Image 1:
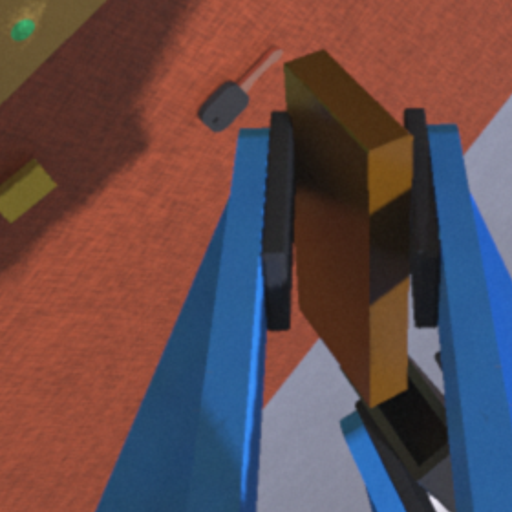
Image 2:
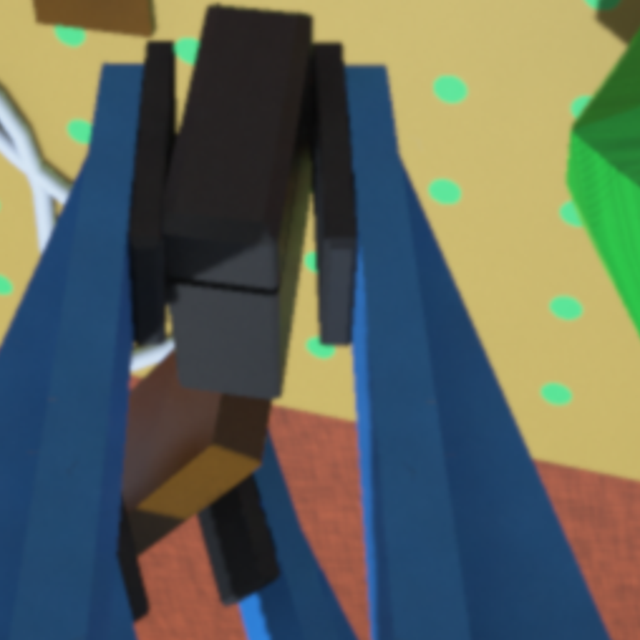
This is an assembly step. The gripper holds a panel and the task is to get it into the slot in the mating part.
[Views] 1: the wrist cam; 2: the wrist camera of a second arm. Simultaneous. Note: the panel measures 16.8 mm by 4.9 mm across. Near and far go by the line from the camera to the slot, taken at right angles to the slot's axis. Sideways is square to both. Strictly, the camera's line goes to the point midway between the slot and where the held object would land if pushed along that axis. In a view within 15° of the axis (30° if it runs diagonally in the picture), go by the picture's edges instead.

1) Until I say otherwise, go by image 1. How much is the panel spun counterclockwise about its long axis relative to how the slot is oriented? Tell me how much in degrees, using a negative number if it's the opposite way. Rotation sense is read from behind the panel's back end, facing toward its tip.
2
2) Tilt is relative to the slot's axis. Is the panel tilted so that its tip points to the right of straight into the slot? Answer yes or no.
no
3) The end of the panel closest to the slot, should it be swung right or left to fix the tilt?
It should be swung right.
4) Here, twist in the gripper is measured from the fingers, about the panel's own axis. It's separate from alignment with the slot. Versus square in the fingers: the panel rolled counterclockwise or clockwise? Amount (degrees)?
Counterclockwise, 30 degrees
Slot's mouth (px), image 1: (399, 400)
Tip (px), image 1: (350, 348)
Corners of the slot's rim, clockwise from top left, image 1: (349, 365), (381, 339), (453, 437), (418, 467)
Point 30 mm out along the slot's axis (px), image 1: (300, 296)
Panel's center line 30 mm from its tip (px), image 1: (346, 158)
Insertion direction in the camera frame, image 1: [0.40, 0.61, 0.68]
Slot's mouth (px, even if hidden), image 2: (248, 279)
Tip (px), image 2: (254, 365)
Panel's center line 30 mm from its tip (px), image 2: (138, 467)
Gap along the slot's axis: 16 mm
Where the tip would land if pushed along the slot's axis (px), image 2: (249, 277)
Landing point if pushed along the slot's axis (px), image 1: (398, 399)
